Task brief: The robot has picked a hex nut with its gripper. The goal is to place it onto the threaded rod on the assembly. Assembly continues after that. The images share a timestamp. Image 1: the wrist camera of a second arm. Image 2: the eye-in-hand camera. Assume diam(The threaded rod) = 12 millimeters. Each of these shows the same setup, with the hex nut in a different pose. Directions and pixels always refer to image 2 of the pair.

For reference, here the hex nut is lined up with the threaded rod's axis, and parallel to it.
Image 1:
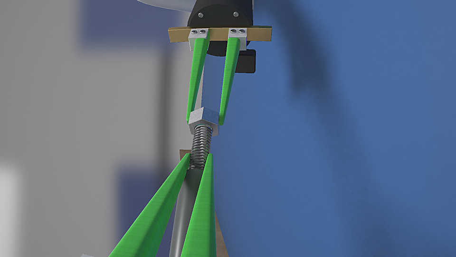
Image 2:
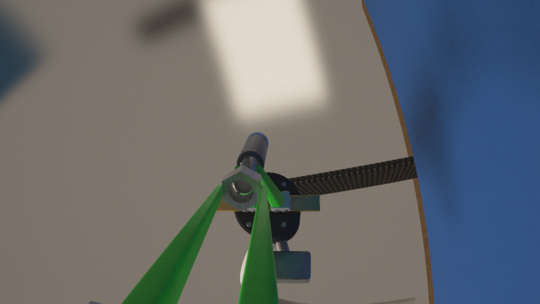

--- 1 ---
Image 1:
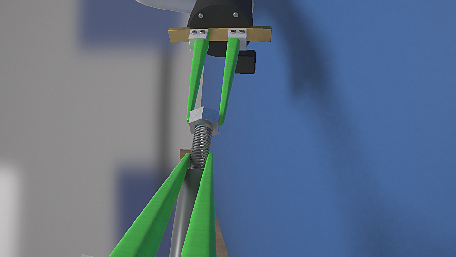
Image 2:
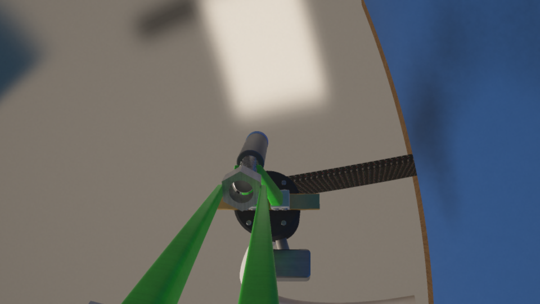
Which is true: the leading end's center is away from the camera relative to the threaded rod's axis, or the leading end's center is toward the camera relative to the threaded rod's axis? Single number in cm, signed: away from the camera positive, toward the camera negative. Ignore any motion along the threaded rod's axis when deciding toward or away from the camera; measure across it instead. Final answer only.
0.02
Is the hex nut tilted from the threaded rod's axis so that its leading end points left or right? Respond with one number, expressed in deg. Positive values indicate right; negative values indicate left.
0
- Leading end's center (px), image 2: [243, 184]
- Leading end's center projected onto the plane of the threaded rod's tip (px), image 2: [243, 183]
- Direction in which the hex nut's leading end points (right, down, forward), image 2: [0.04, -0.28, 0.96]

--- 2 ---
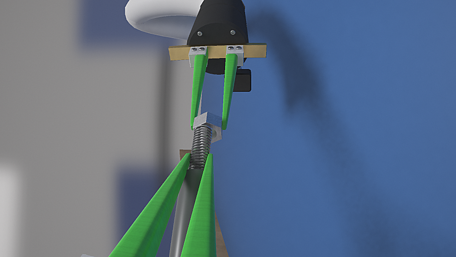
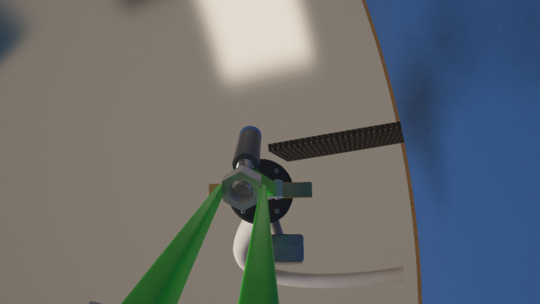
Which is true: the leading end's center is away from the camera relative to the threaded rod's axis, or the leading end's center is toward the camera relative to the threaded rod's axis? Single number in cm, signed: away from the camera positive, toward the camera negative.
-0.67
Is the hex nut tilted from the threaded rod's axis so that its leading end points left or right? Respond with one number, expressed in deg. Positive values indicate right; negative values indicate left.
4
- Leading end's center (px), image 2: [243, 184]
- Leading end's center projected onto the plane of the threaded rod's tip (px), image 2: [243, 182]
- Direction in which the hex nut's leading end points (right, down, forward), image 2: [0.04, -0.28, 0.96]

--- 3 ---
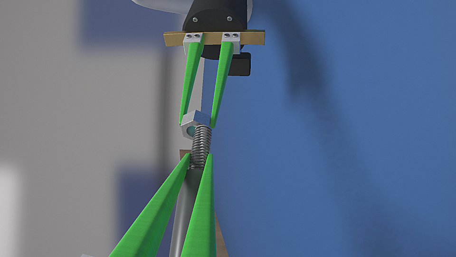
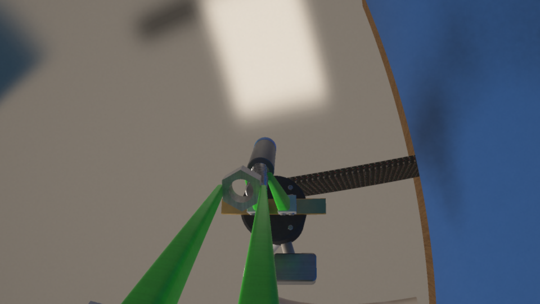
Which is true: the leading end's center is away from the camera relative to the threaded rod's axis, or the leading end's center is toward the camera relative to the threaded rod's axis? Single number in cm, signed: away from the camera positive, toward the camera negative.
-0.24
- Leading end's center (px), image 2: [243, 185]
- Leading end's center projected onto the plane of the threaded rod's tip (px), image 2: [243, 184]
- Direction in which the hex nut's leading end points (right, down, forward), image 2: [0.03, -0.18, 0.98]
